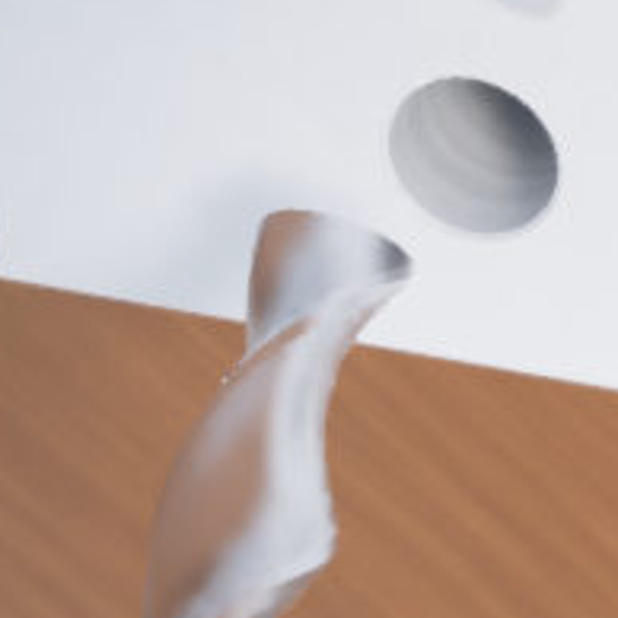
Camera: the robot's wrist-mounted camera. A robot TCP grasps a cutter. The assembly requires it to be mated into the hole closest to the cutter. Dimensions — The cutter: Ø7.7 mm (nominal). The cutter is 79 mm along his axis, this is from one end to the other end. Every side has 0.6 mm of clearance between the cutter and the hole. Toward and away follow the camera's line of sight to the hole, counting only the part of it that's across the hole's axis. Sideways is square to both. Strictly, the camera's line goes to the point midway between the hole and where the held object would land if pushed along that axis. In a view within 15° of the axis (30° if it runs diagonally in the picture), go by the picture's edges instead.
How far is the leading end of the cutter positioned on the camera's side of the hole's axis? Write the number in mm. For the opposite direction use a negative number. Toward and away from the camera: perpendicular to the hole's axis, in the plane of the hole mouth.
-1.5
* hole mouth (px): (470, 159)
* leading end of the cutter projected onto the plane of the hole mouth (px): (410, 147)
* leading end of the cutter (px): (337, 246)
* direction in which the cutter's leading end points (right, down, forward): [0.29, -0.53, 0.80]
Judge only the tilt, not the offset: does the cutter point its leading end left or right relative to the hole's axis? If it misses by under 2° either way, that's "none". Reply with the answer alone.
left
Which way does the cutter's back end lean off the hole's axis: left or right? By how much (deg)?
right, 11°
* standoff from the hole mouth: 10.1 mm
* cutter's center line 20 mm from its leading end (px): (245, 530)
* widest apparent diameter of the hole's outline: 179 px
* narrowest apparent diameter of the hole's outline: 145 px
